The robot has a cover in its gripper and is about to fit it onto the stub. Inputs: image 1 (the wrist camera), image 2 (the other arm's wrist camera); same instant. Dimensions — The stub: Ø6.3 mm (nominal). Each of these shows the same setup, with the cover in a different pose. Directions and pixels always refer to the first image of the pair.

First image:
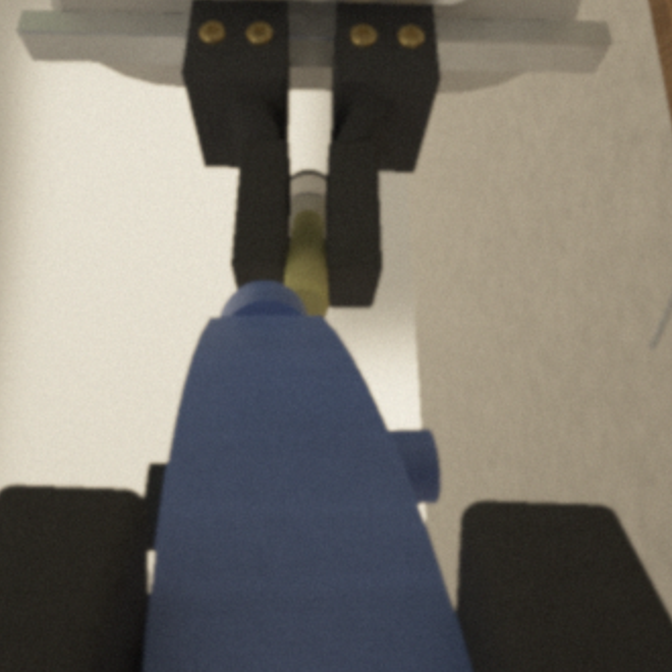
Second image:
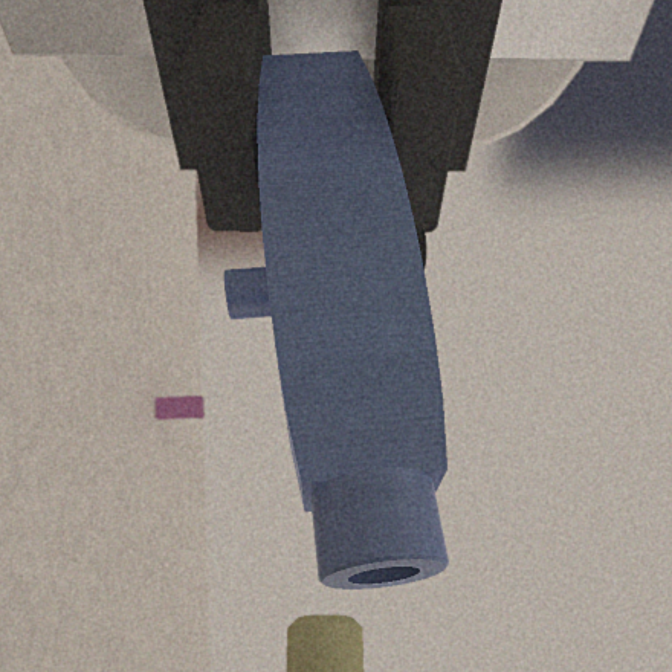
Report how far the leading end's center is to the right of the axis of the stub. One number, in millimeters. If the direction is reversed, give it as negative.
-5
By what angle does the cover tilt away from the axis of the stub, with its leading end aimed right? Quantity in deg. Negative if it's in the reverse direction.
-6
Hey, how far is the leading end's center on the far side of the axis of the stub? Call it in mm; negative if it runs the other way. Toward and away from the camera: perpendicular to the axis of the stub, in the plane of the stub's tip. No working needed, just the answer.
2
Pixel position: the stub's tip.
[305, 306]

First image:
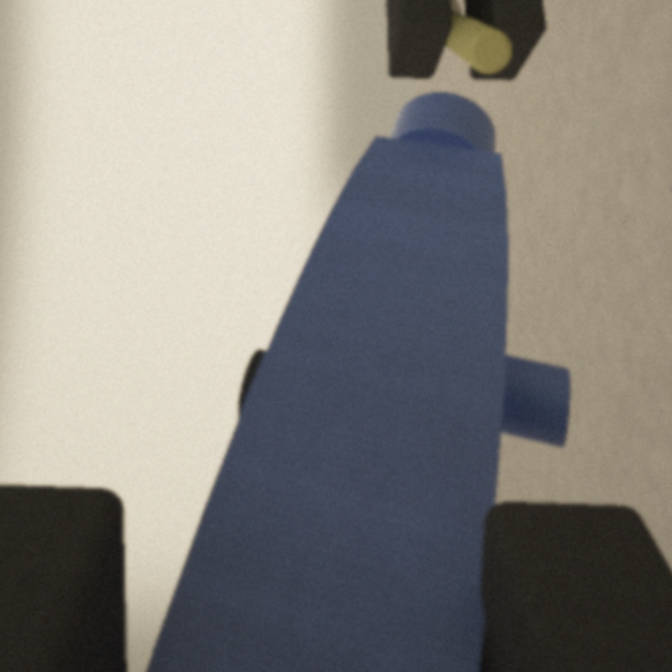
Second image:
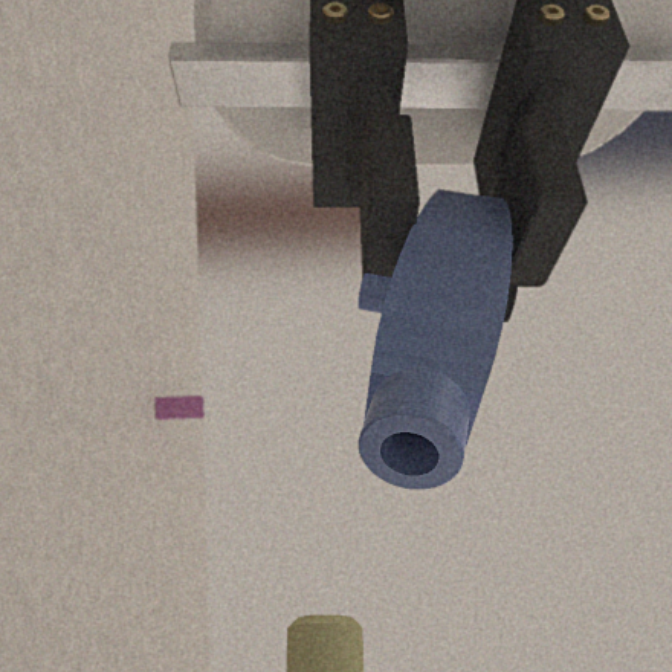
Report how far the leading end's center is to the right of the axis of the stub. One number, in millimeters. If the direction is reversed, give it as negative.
-9
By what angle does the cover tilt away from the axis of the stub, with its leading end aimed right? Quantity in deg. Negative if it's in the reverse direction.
16
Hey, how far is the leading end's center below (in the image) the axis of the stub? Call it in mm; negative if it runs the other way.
7
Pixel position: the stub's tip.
[490, 52]

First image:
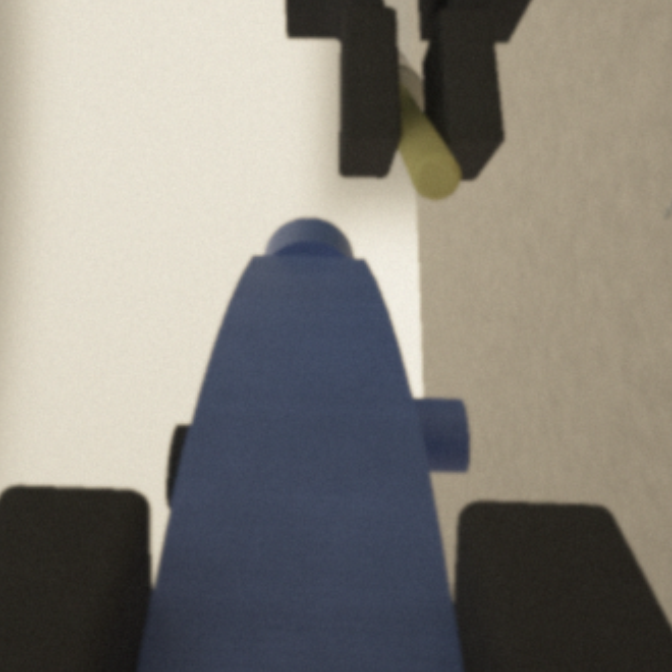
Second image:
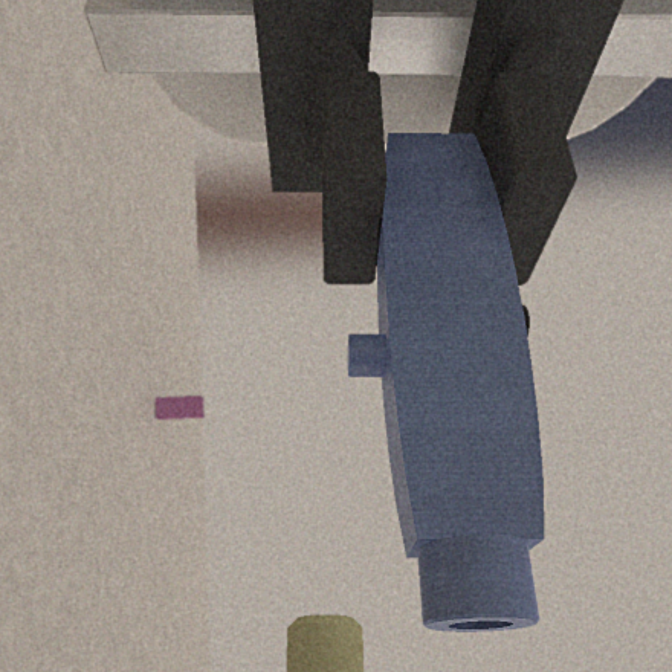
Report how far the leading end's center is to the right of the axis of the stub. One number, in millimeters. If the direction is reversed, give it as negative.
-18
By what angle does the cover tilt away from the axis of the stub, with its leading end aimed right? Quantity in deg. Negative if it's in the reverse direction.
0
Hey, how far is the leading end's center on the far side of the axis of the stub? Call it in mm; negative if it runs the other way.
7
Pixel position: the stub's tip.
[437, 178]
